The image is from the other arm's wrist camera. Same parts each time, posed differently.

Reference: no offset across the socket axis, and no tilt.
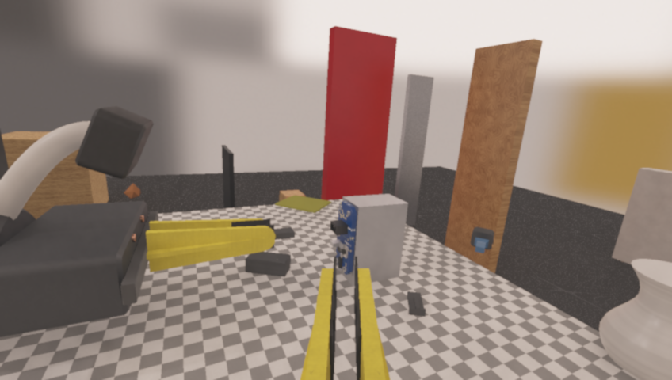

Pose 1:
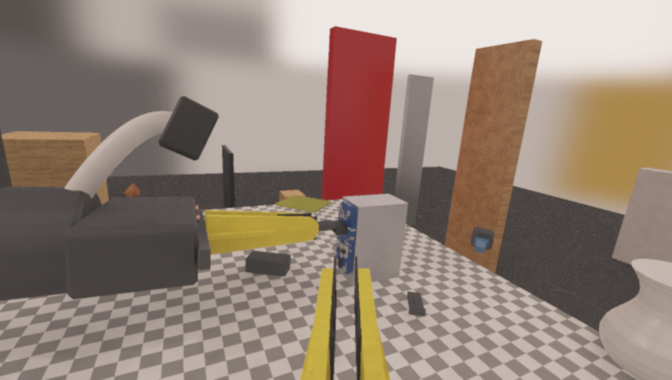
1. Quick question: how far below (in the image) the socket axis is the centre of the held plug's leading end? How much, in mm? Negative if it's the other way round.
-3
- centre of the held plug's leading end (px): [333, 224]
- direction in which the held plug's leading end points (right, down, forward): [0.92, -0.11, 0.38]

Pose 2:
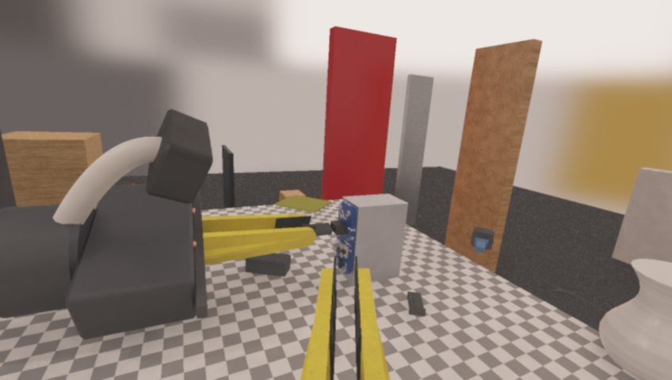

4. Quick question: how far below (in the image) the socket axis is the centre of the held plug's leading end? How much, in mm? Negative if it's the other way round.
0
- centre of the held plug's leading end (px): [330, 228]
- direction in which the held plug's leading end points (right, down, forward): [0.91, -0.05, 0.41]

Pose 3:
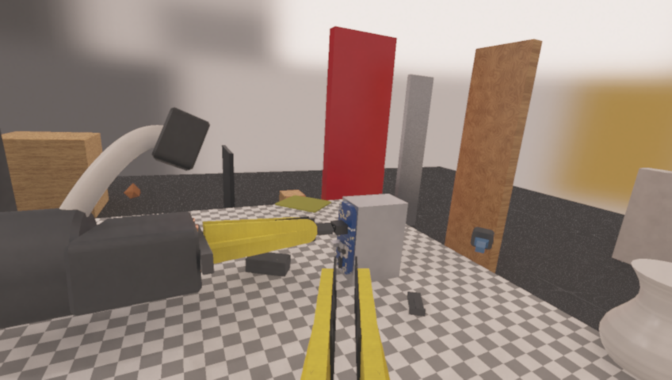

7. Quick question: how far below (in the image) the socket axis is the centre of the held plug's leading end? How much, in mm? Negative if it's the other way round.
0
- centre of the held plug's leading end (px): [331, 228]
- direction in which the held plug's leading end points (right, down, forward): [0.93, -0.03, 0.36]

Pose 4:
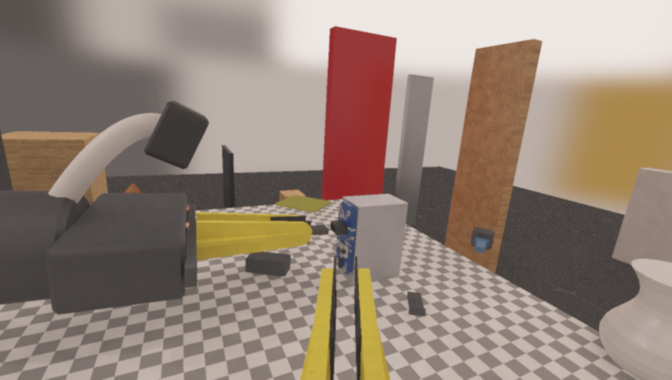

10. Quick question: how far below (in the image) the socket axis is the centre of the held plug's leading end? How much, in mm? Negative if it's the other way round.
+1
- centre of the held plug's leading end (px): [326, 229]
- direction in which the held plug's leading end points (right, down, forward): [0.90, 0.00, 0.43]

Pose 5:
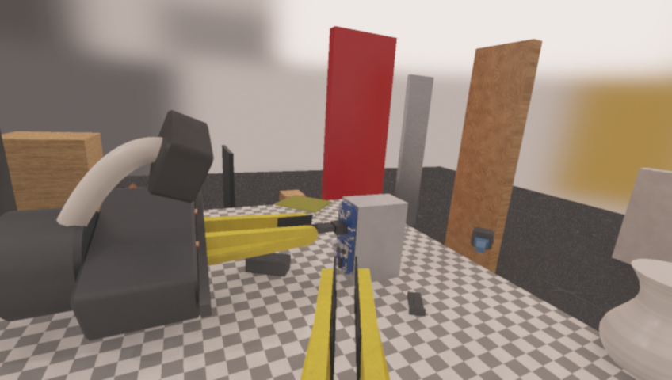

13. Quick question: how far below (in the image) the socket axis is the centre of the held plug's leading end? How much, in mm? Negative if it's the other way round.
-1
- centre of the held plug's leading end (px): [331, 226]
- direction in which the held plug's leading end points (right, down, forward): [0.89, -0.06, 0.45]

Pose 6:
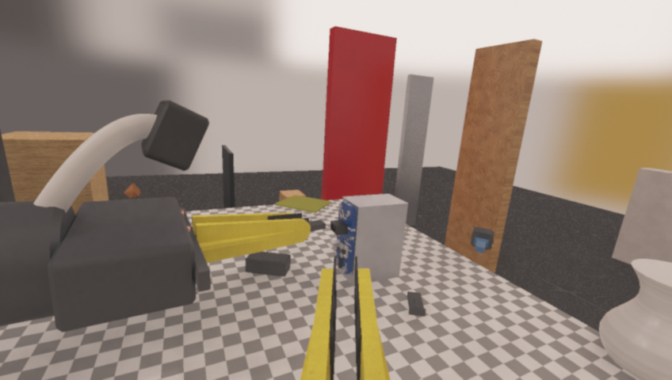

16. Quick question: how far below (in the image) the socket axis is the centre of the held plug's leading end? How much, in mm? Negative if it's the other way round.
-4
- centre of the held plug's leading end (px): [323, 224]
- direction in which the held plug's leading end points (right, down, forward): [0.86, -0.12, 0.50]
